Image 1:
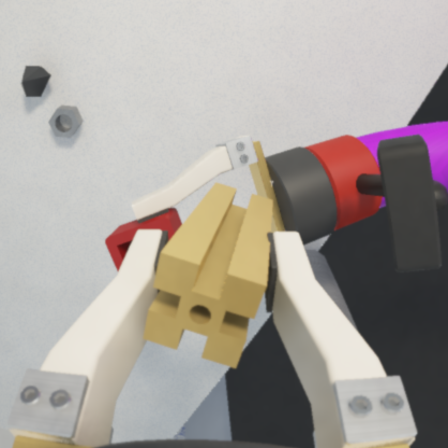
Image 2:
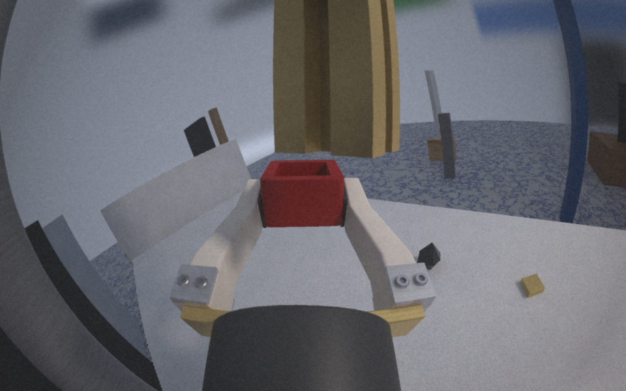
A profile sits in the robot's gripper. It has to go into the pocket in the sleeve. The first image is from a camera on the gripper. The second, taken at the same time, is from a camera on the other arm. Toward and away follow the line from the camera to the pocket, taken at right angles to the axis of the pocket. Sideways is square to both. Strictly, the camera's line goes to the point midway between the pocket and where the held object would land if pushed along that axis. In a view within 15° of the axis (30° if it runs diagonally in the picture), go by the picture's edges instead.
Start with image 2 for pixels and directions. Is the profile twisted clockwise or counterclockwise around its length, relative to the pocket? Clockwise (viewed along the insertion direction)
Clockwise
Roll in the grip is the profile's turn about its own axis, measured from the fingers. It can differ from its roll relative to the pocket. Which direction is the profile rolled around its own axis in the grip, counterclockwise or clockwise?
Clockwise
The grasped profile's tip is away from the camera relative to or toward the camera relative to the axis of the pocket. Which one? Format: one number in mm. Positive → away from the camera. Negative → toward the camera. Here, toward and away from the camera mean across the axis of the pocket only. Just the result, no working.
-60.4
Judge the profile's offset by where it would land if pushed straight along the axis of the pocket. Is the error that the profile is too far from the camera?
No
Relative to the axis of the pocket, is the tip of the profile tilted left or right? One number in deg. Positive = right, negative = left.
+0.3
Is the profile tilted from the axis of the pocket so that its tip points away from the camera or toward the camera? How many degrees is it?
Toward, 5.7 deg
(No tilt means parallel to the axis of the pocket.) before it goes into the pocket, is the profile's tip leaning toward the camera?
yes
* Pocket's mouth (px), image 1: (148, 260)
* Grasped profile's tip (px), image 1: (236, 218)
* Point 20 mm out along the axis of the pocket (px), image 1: (140, 273)
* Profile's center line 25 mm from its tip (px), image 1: (230, 234)
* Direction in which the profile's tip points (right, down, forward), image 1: [0.09, -0.39, 0.92]
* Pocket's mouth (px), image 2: (302, 168)
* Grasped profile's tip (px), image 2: (342, 150)
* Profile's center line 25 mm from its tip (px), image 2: (341, 72)
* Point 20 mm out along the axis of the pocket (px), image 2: (301, 134)
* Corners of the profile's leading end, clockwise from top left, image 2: (274, 152), (325, 145), (399, 150), (372, 158)
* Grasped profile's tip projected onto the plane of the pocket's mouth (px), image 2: (340, 213)
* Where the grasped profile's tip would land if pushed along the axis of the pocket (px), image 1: (236, 208)
